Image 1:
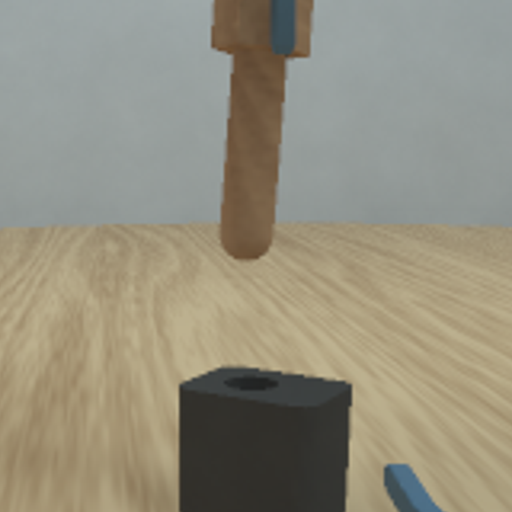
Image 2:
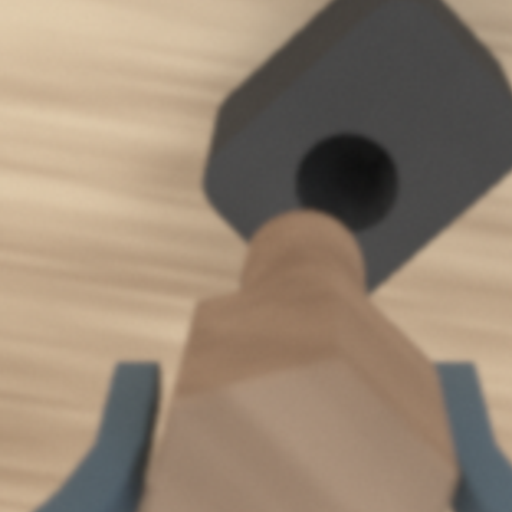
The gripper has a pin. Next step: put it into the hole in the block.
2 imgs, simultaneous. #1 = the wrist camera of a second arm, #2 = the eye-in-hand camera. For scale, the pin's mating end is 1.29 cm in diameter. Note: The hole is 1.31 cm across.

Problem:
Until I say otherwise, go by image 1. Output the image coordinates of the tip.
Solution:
(244, 260)
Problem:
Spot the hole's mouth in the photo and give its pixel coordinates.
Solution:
(251, 383)
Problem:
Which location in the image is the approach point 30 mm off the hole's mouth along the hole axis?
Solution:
(252, 259)
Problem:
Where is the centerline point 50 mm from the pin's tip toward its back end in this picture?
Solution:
(260, 52)
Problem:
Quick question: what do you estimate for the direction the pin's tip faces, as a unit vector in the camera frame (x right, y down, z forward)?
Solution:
[-0.07, 0.96, 0.26]
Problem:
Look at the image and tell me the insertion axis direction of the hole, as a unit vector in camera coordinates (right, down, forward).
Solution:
[0.01, 0.96, 0.29]
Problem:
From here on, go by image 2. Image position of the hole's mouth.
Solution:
(346, 183)
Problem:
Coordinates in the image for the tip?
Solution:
(303, 257)
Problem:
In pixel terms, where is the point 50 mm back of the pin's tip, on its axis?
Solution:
(297, 396)
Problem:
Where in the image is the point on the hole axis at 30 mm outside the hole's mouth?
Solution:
(352, 258)
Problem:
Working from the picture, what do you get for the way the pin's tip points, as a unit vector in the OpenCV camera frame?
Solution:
[0.01, -0.24, 0.97]
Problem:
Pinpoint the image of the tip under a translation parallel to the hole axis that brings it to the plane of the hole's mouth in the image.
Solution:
(304, 185)
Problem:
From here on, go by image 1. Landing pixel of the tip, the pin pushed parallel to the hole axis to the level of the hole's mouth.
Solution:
(243, 378)
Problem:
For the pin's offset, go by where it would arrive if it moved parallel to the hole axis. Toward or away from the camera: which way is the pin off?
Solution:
Away from the camera
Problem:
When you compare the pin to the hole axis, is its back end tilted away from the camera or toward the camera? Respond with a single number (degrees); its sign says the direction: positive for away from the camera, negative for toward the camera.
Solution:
+2
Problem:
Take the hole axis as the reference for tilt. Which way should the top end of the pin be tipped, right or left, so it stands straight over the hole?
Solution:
It should be tipped left.
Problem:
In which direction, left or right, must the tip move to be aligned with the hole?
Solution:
Right
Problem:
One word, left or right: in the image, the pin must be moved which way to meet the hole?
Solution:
right
